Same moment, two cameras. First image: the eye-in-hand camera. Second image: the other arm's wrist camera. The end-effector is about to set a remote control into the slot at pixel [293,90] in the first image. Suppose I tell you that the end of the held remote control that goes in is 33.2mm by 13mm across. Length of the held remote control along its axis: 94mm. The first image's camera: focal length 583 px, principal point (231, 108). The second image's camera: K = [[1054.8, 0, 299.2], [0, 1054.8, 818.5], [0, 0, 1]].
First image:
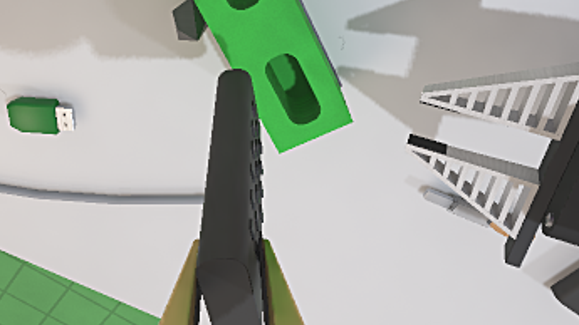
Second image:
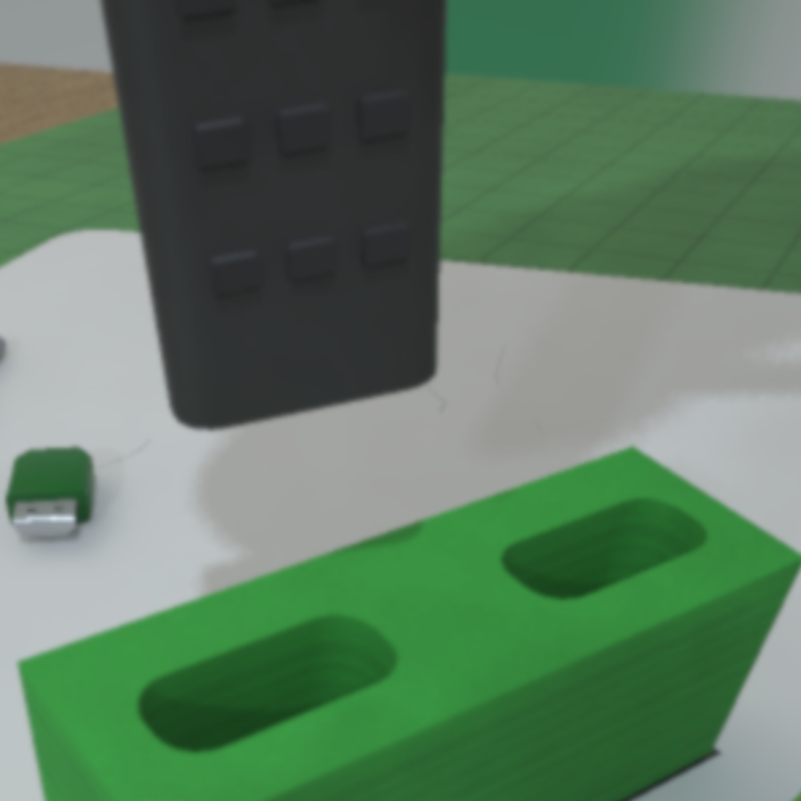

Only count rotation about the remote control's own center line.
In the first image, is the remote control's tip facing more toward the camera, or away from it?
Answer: Away

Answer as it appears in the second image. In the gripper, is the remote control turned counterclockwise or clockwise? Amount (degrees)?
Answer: Counterclockwise, 10 degrees

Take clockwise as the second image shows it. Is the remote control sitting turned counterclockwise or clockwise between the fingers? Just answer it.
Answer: Counterclockwise

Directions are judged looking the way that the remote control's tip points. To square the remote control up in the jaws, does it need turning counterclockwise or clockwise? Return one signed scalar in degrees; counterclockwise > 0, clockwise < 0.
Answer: -10

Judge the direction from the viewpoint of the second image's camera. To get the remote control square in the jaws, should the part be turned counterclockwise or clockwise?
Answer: Clockwise
